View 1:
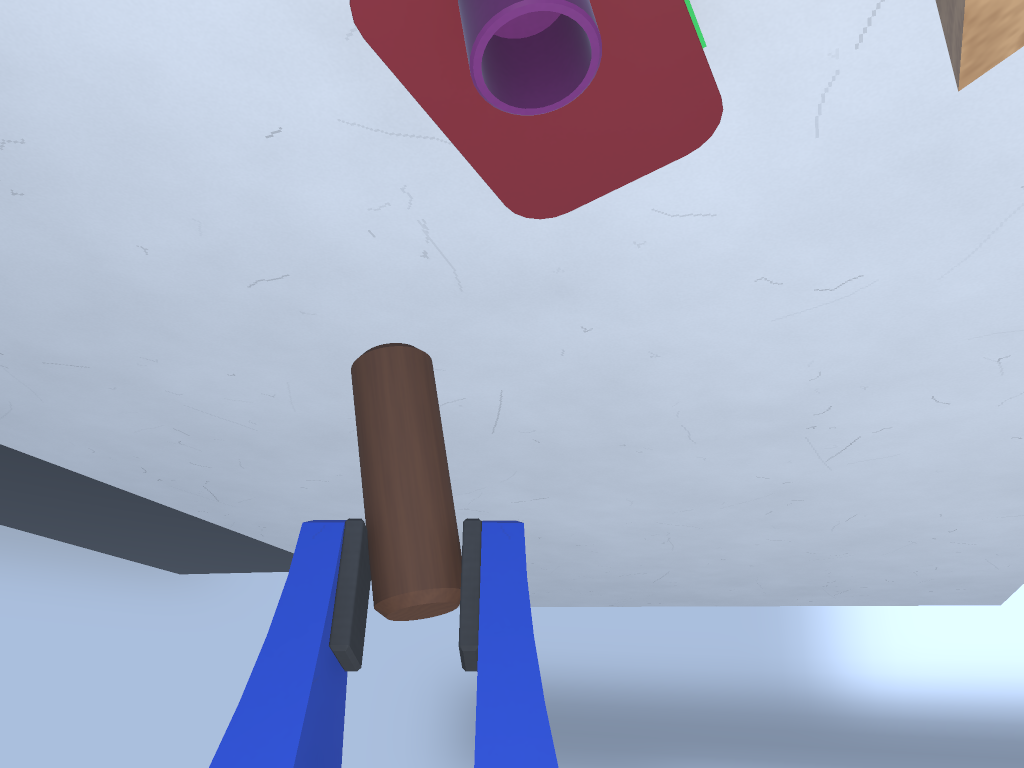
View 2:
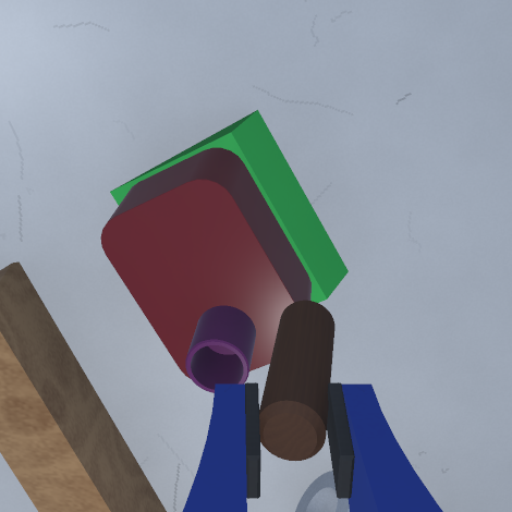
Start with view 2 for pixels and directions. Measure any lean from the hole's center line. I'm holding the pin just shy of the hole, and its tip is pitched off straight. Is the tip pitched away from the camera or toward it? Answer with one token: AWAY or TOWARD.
AWAY
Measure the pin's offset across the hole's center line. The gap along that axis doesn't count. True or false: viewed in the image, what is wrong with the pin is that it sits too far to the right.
True
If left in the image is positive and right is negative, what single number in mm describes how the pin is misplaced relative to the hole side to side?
-18.8 mm
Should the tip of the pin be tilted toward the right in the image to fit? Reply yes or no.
no
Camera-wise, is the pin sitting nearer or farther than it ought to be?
nearer
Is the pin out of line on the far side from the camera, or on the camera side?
On the camera side, 33.5 mm.
